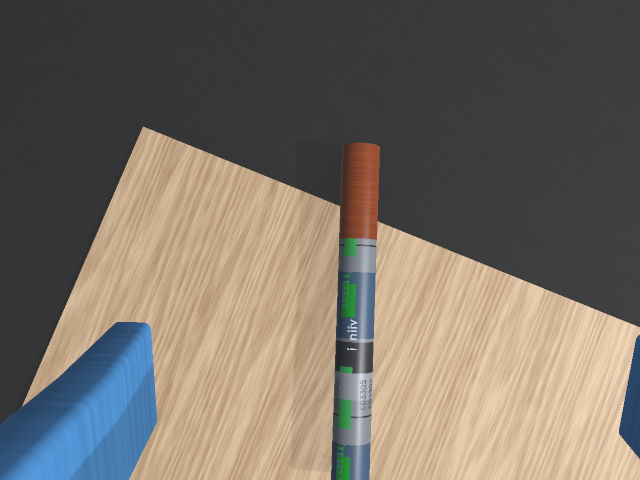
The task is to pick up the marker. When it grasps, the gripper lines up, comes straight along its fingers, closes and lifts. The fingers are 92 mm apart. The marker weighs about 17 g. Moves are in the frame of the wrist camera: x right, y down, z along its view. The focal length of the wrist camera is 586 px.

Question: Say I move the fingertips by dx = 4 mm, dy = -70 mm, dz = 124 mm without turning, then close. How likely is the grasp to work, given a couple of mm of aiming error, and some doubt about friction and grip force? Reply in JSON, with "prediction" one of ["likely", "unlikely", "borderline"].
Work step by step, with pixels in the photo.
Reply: Open fingertips: [251, 133] and [477, 138]
Their height above the table: 22 mm
Way in: clear.
Between the pads: nothing. They close 3 mm short of it.
Answer: {"prediction": "unlikely"}
